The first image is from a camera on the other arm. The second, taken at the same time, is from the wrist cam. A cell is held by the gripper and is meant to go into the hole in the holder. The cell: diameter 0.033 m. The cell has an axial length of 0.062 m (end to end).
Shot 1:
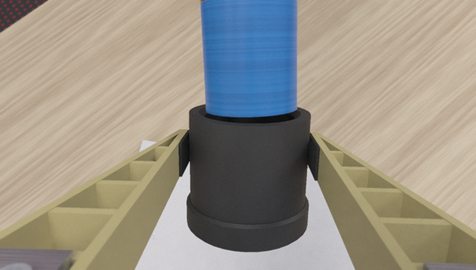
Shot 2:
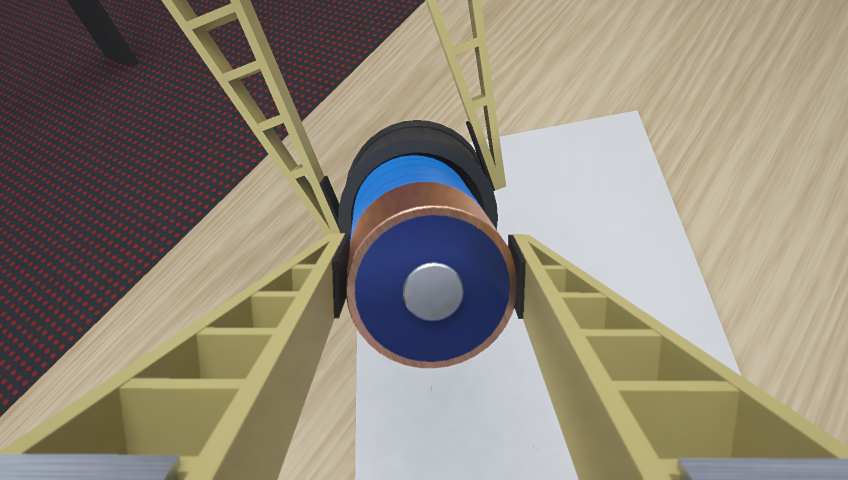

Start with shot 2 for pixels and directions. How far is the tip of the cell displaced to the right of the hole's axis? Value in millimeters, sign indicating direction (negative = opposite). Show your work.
Tip at [413, 214], hole at [418, 219]
Gap along the axis ≈ 1.1 mm
Pushed straight in, it lands at [413, 213]
Its miss has a component of 4.7 px to the left
Scale that way ≈ 3.58 px/mm
Offset = 4.7 / 3.58 = 1.3 mm
Answer: -1.3
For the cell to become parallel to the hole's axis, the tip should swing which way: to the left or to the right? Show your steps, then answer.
Tip at [413, 214]
50 mm back along its center line: [428, 272]
If it were straight, that would be at [413, 268]
The difference has a component of 15.1 px to the right
At about 4.87 px/mm, that's 15.1 / 4.87 = 3.1 mm
Its rear end leans asin(3.1 / 50) = 4° that way, so its tip points to the left
Answer: Right
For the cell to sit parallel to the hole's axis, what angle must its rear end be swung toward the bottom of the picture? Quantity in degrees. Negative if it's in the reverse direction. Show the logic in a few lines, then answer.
Tip at [413, 214]
50 mm back along its center line: [428, 272]
If it were straight, that would be at [413, 268]
The difference has a component of 4.0 px toward the bottom of the picture
At about 4.64 px/mm, that's 4.0 / 4.64 = 0.9 mm
Its rear end leans asin(0.9 / 50) = 1° that way, so its tip points toward the top of the picture
Answer: -1
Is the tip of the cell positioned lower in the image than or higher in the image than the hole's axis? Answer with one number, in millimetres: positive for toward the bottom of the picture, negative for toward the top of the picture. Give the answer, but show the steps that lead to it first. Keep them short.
Tip at [413, 214], hole at [418, 219]
Gap along the axis ≈ 1.1 mm
Pushed straight in, it lands at [413, 213]
Its miss has a component of 6.1 px toward the top of the picture
Scale that way ≈ 3.49 px/mm
Offset = 6.1 / 3.49 = 1.7 mm
Answer: -1.7
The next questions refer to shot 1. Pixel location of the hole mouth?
[249, 111]
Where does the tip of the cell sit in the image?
[251, 109]
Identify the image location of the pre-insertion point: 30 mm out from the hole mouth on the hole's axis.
[251, 27]
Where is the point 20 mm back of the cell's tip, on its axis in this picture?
[249, 53]
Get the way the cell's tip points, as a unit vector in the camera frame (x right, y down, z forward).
[0.03, 0.97, 0.22]
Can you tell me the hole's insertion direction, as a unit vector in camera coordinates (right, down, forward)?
[-0.02, 0.96, 0.26]
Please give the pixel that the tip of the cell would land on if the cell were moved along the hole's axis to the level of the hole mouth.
[251, 112]
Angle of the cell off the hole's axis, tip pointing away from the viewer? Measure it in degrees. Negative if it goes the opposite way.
-2
